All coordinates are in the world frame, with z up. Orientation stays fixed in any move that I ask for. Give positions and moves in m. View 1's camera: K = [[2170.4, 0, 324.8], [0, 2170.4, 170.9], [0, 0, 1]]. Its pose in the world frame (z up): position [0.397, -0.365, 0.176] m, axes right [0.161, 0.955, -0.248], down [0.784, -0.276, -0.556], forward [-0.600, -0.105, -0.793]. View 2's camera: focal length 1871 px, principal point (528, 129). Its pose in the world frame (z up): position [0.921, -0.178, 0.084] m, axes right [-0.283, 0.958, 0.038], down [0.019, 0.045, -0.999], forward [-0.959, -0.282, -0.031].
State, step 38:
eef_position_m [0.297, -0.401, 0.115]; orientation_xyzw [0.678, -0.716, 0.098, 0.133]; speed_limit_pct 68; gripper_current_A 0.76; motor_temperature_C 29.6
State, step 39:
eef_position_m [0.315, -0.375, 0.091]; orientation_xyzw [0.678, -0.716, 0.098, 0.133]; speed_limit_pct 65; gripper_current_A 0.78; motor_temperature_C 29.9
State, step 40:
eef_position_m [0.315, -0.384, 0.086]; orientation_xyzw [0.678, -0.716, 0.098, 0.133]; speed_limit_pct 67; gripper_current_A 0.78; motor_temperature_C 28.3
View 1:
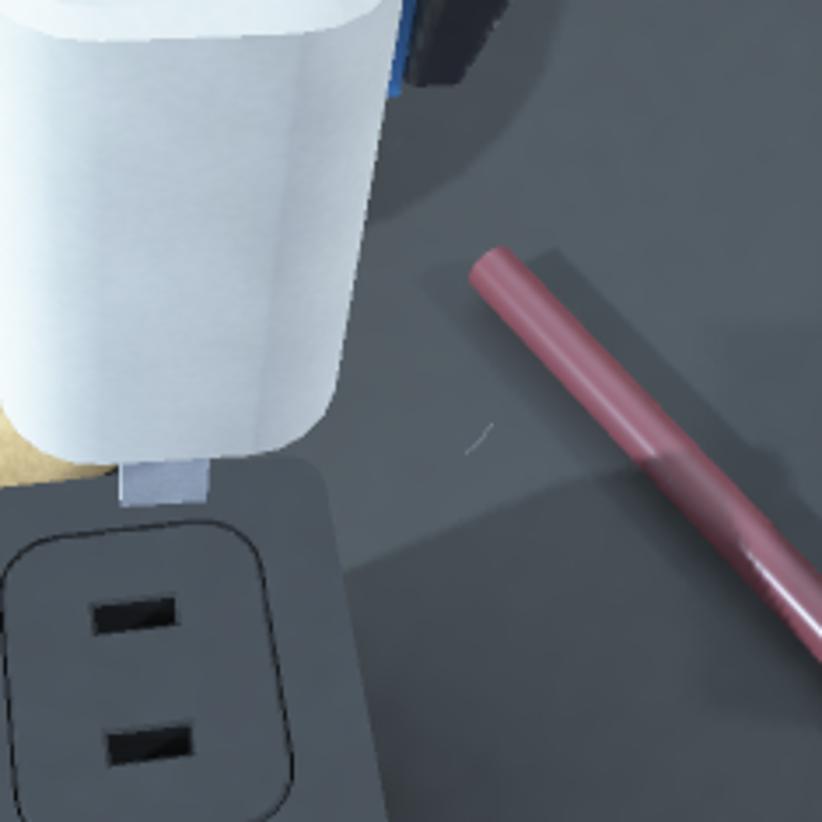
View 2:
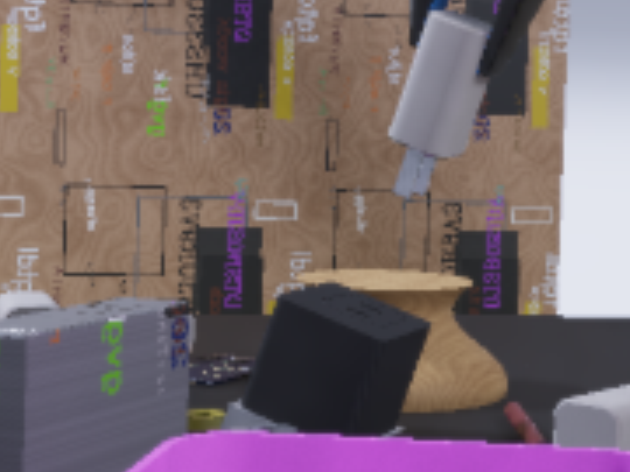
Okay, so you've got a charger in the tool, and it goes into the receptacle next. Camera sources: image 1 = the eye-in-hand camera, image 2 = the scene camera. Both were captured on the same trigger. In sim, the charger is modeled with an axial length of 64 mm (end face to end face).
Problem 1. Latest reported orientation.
[0.678, -0.716, 0.098, 0.133]
